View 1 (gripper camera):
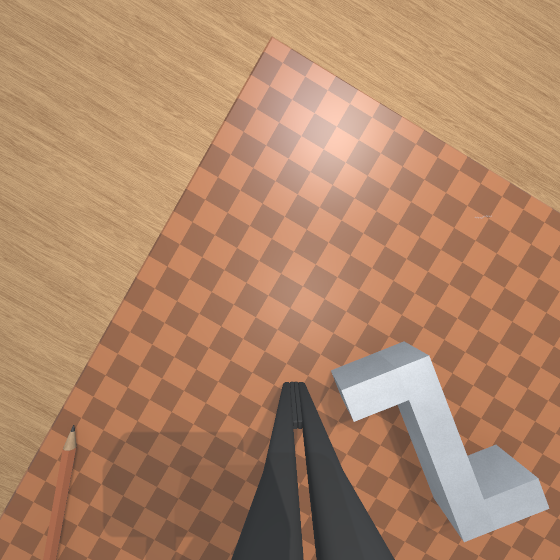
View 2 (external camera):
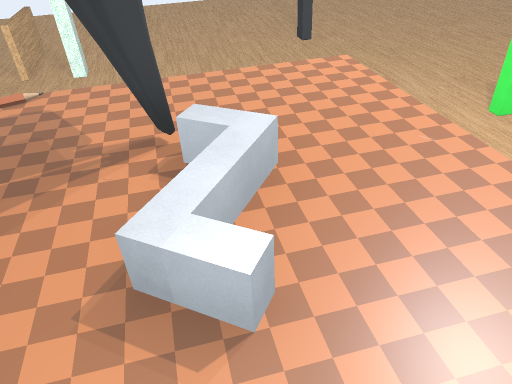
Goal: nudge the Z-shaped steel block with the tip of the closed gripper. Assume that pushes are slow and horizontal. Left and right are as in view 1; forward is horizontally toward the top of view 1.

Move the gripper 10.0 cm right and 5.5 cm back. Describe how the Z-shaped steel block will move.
It slides, and turns counterclockwise by about 15° (seen from above).

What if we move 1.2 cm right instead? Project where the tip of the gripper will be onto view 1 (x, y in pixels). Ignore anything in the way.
(312, 384)

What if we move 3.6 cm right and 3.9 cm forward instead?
(350, 324)
